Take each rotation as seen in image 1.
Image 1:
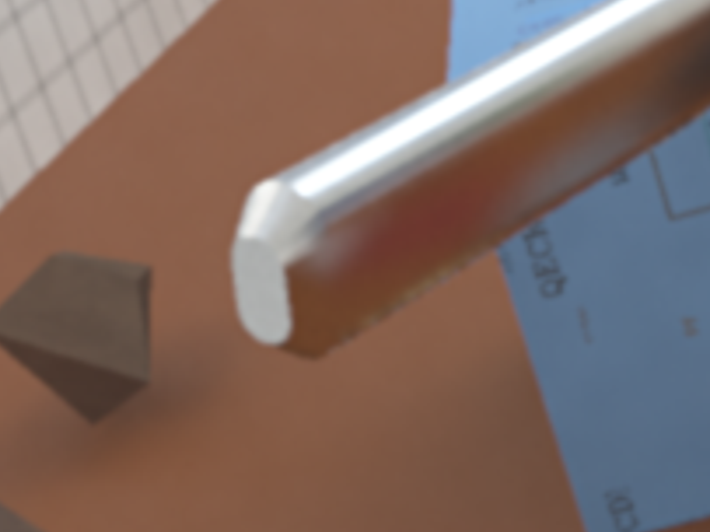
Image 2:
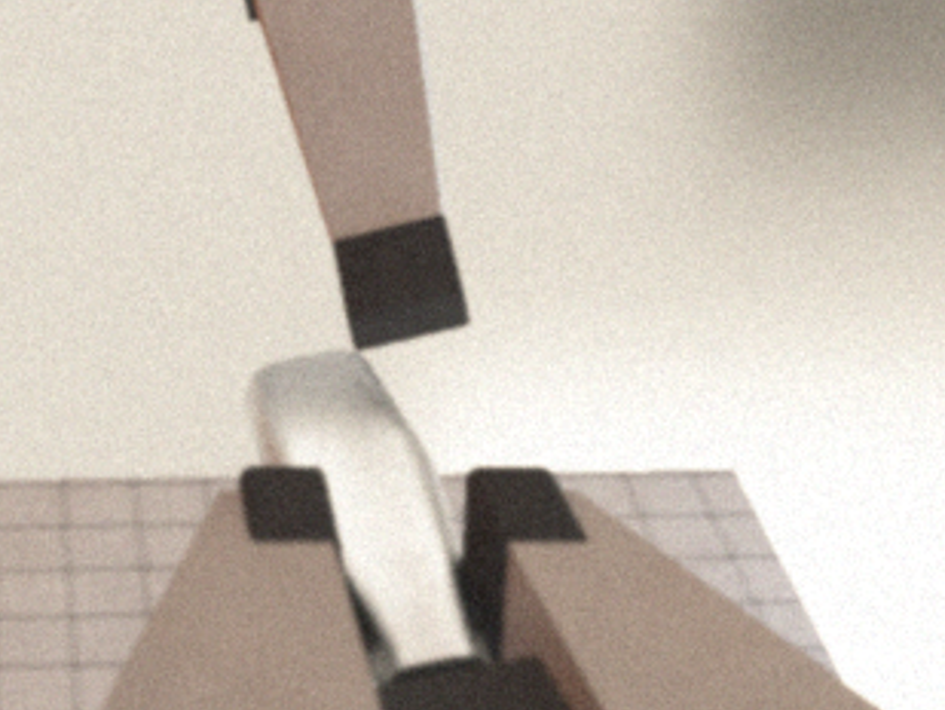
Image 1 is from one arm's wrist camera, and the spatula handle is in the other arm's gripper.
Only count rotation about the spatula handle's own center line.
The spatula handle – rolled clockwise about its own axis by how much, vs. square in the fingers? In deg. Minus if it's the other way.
11.9
